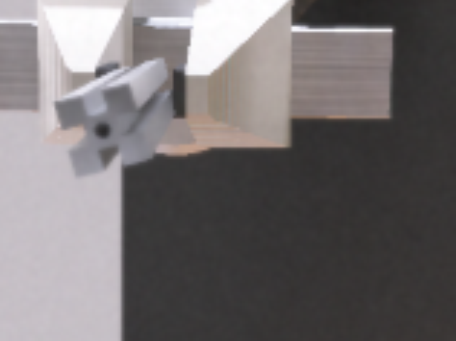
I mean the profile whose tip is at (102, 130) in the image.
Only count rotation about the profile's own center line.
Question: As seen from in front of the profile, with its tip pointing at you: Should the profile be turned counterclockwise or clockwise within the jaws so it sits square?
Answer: clockwise
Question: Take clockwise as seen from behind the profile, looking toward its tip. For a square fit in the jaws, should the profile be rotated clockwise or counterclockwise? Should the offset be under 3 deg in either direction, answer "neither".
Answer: counterclockwise
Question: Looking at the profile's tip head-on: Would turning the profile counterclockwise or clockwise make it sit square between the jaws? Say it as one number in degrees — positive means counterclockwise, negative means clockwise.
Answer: -16
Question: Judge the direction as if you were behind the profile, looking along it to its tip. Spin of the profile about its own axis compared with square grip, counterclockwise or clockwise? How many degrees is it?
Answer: 16 deg clockwise
